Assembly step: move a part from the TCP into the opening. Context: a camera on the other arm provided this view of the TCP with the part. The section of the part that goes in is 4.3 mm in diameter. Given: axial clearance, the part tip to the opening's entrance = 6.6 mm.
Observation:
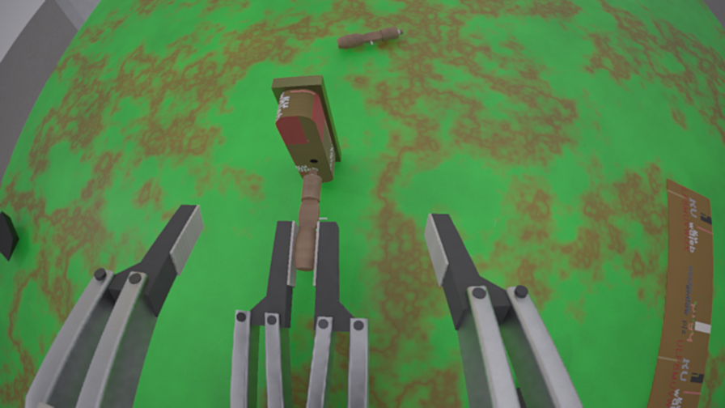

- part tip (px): (313, 171)
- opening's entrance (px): (313, 161)
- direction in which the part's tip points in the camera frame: [0.01, -0.90, 0.43]
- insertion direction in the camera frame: [0.02, -0.92, 0.38]
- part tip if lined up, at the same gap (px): (312, 172)
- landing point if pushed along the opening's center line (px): (314, 160)
